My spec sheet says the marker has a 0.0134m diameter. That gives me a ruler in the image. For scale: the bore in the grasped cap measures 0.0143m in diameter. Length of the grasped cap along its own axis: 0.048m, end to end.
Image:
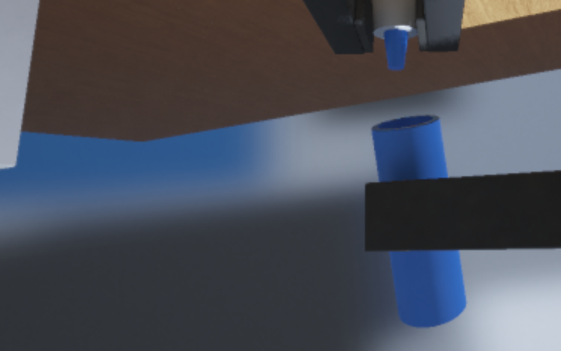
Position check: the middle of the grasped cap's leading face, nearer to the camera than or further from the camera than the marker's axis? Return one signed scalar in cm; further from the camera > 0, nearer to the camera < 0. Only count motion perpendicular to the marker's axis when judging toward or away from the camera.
0.27
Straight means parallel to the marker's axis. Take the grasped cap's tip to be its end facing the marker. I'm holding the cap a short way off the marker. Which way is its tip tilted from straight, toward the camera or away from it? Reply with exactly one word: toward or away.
toward
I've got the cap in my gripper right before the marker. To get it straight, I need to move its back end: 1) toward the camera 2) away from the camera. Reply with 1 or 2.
1
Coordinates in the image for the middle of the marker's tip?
(396,68)
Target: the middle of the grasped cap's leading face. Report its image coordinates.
(405,122)
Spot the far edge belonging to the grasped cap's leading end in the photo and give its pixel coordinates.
(403,117)
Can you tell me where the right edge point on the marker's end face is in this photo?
(404,68)
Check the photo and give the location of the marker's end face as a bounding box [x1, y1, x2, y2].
[388, 66, 404, 70]
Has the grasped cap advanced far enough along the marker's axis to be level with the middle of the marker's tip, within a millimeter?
no
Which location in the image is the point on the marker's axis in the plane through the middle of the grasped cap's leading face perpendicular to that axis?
(396,120)
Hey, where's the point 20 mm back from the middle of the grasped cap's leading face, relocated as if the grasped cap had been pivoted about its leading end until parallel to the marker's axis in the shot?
(406,203)
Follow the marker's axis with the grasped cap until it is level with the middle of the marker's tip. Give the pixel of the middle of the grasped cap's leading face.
(404,70)
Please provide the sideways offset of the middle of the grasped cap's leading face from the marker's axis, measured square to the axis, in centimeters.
0.34 cm
